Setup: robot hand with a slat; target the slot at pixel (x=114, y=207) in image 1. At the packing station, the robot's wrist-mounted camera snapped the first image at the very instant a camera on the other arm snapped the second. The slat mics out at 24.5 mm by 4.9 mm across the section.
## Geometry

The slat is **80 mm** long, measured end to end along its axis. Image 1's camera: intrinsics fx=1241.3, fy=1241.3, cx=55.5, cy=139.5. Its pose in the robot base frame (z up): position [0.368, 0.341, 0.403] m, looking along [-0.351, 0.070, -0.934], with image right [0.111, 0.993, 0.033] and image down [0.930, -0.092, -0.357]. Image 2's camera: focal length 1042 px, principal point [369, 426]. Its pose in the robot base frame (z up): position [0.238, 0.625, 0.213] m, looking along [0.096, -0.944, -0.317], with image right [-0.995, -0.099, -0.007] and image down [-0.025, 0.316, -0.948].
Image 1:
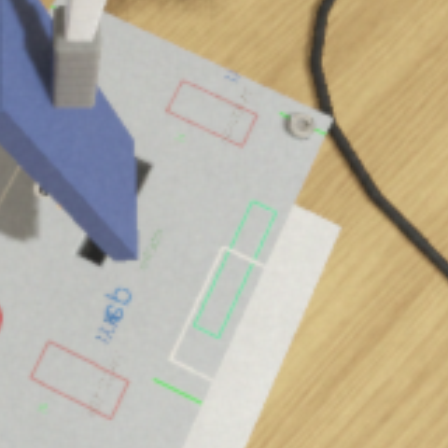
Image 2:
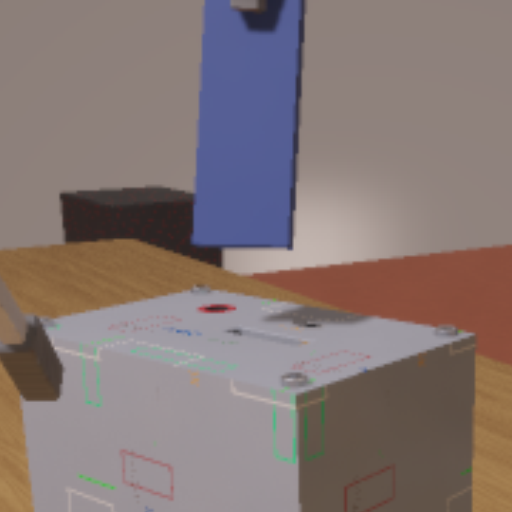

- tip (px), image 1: [124, 200]
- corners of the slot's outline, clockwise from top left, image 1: [127, 152], [152, 163], [100, 265], [74, 253]
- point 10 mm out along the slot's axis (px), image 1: [117, 193]
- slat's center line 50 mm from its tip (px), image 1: [51, 108]
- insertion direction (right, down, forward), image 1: [-0.03, 0.36, 0.93]
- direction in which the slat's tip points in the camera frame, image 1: [0.28, 0.34, 0.90]
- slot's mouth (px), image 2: [267, 335]
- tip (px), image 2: [242, 247]
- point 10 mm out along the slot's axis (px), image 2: [266, 296]
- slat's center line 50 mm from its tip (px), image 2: [252, 45]
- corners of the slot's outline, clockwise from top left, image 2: [224, 330], [240, 326], [313, 340], [297, 345]
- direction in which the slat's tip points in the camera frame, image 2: [-0.05, 1.00, 0.01]
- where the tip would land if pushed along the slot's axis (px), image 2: [246, 335]
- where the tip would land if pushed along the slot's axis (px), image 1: [115, 233]

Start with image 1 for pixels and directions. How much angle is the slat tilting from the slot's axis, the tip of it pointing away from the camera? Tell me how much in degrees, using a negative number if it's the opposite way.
5

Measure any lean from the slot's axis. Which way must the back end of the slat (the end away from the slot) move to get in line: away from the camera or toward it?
Away from the camera

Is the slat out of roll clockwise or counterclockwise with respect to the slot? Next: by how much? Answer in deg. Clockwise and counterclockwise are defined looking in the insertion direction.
counterclockwise, 28°

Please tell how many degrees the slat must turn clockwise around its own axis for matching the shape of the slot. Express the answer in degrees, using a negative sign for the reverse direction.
28

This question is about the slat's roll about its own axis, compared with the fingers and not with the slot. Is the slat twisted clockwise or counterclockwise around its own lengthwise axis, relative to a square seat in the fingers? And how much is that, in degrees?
0°

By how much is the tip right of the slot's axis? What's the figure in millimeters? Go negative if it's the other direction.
1.7

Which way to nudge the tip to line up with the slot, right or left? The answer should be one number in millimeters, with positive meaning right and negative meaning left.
-1.7

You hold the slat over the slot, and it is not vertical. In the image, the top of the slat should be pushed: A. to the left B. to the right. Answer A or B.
B

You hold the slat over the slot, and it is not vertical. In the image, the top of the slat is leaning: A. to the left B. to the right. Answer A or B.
A

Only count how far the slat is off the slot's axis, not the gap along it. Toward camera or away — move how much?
5.3 mm away from the camera.

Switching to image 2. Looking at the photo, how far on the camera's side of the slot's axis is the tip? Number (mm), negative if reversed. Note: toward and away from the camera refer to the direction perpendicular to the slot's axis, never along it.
-1.5
